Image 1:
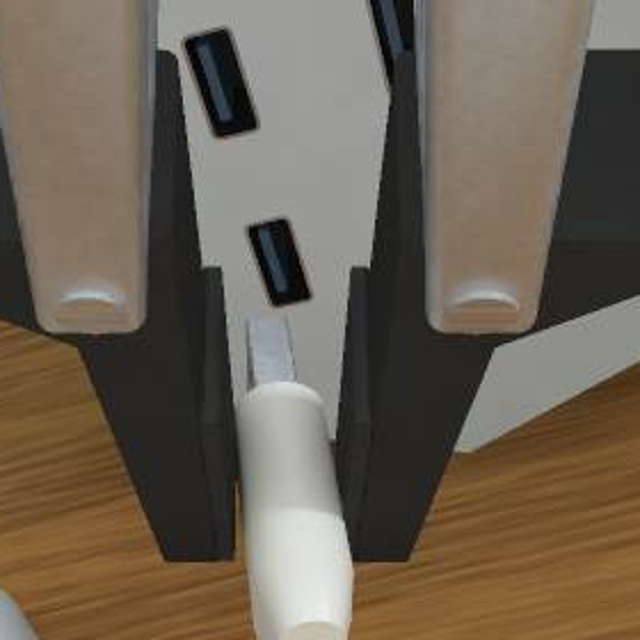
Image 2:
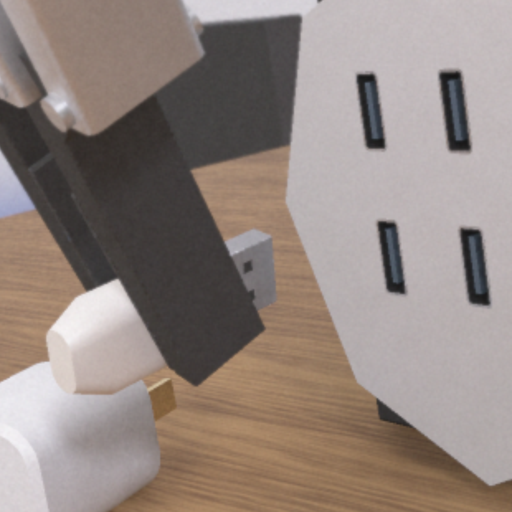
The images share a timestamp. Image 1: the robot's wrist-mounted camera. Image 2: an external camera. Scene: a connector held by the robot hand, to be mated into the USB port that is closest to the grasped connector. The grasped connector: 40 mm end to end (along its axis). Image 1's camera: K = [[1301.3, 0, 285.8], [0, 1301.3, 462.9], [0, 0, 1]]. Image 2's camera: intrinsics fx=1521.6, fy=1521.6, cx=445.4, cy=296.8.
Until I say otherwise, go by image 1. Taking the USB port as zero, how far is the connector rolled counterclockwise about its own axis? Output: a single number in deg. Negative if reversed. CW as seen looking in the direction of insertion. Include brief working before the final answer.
Across its tip, its midline runs from (246, 358) to (286, 355)
Matched to the USB port, that would run from (247, 361) to (285, 351)
So it's rolled about 15° clockwise
=> -15
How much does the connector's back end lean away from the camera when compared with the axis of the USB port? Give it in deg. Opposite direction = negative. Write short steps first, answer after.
If it were straight, the connector would be seen about 38° from end-on
It's seen about 43° from end-on
Its back end leans 43 - 38 = 5° away from the camera, so its tip points towards the camera
=> 5
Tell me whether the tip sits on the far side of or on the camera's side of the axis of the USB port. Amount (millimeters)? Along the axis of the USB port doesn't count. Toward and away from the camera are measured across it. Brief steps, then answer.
Image 1: tip at (266, 356), USB port at (279, 263)
Image 2: tip at (266, 264), USB port at (391, 257)
Let g be the gap along the axis, d the offset away from image 1's camera, and s the offset to the right in image 1
s ≈ -1.5 mm
In image 1 it looks 10.3 mm out along the axis: 0.55 g + 0.83 d + 0.01 s = 10.3
In image 2 it looks 19.8 mm out along the axis: 0.8 g + 0.31 d - 0.52 s = 19.8
Solving: g = 25.5 mm, d = -4.5 mm
=> camera's side, 4.5 mm
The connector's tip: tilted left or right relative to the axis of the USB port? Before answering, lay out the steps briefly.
Tip at (266, 356)
30 mm back along its center line: (297, 567)
If it were straight, that would be at (263, 550)
The difference has a component of 34.3 px right
At about 10.46 px/mm, that's 34.3 / 10.46 = 3.3 mm
Its back end leans asin(3.3 / 30) = 6° that way, so its tip points left
=> left
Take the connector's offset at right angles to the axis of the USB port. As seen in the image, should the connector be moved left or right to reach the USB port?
Right
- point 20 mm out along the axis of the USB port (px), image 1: (279, 358)
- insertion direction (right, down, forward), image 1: [0.00, -0.67, 0.74]
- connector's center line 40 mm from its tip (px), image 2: (61, 361)
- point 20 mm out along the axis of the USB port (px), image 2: (299, 285)
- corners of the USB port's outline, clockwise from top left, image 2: (377, 220), (396, 222), (406, 294), (387, 291)
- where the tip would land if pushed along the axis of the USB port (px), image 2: (387, 229)
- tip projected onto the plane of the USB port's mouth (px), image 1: (268, 232)
